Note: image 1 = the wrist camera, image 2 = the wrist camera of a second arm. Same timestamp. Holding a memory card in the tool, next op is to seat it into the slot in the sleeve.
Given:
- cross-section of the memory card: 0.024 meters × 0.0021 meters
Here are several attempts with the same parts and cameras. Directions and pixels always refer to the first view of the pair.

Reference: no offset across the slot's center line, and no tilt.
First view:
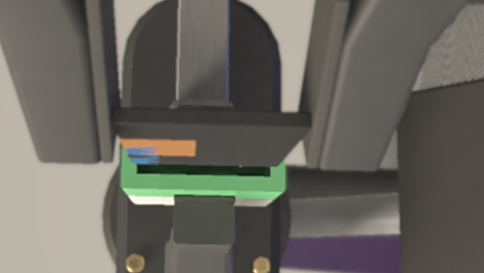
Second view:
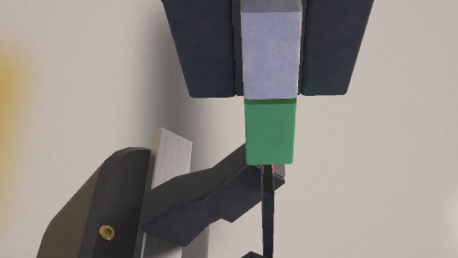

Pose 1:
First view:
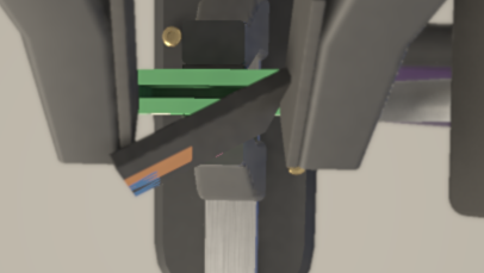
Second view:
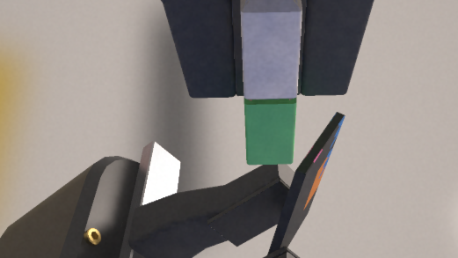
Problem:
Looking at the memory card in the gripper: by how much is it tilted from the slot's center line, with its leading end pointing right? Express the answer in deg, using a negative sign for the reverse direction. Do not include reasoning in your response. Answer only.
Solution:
-8

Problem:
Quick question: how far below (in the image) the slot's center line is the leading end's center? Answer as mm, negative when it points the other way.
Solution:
11

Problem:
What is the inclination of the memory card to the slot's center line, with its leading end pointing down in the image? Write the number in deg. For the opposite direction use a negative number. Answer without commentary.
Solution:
12

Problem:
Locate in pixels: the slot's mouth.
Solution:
[206, 91]

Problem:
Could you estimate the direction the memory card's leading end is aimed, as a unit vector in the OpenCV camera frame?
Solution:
[-0.03, 0.10, 0.99]
